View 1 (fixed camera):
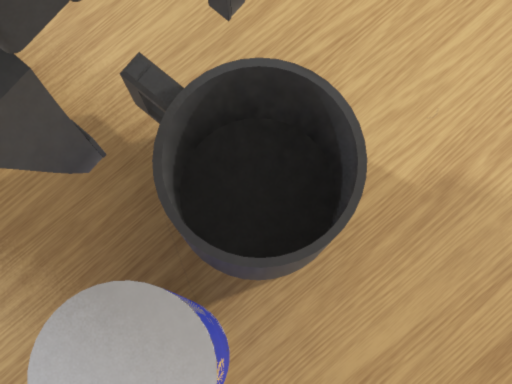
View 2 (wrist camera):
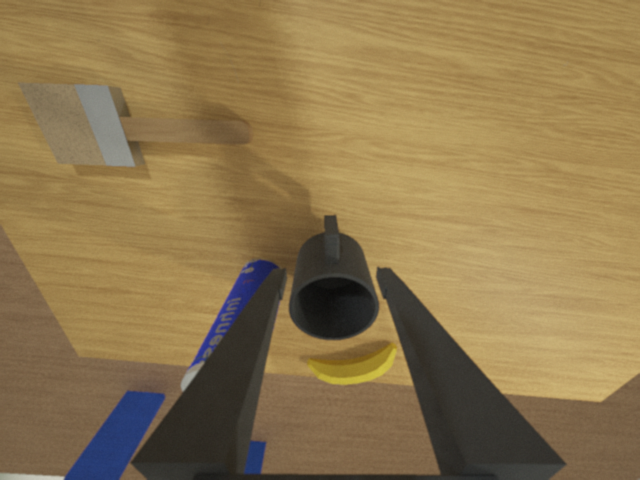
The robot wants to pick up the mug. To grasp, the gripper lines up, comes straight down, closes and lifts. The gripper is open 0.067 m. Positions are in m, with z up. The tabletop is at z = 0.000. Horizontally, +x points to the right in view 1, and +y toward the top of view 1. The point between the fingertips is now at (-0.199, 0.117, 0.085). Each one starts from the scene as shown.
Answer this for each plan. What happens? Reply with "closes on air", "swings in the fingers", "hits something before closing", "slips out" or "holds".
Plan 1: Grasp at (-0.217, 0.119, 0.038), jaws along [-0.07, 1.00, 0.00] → slips out
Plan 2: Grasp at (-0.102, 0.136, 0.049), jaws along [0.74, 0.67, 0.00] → hits something before closing
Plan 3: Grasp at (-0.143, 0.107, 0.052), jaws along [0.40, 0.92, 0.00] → holds
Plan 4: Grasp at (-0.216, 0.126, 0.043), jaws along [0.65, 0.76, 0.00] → holds
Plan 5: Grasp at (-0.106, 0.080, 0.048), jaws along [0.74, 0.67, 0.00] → hits something before closing
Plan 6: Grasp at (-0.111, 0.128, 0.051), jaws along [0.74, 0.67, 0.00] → holds
